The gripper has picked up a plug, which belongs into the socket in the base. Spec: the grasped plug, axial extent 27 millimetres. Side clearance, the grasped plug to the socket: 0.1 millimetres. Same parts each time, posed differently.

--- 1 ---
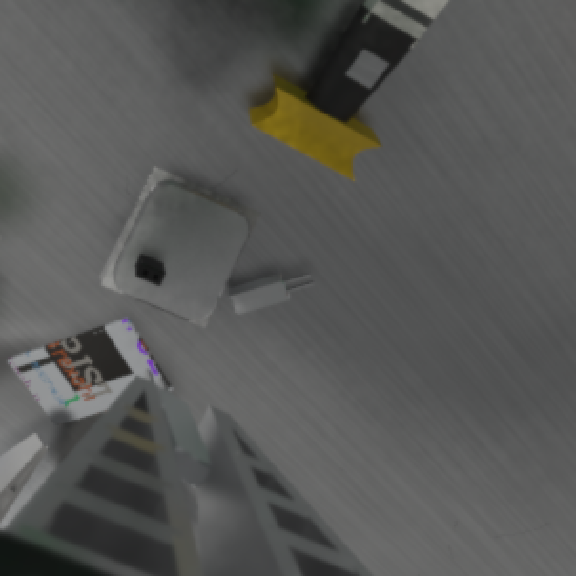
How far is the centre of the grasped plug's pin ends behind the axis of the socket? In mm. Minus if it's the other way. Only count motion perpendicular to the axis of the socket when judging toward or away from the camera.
-0.9
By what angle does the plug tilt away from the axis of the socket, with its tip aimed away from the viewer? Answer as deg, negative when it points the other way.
-5
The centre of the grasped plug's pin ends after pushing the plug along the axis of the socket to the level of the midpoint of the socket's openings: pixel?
(142, 273)

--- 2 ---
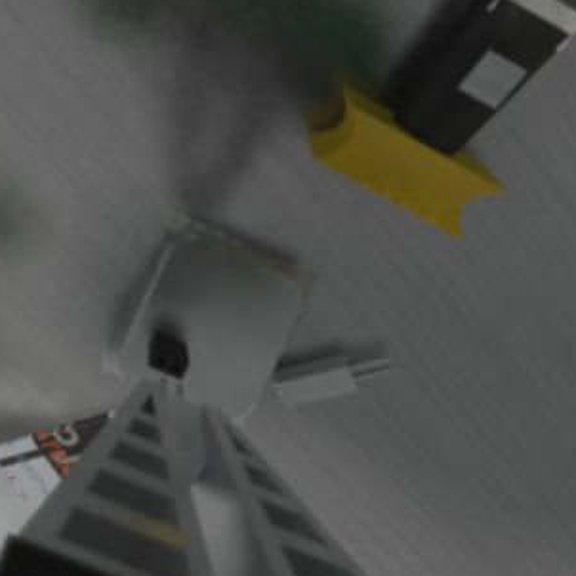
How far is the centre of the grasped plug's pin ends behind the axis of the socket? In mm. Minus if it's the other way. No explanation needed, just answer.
0.0
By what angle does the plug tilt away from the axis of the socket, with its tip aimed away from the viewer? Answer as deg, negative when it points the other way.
0
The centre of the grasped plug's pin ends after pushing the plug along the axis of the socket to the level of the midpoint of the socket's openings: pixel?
(169, 365)
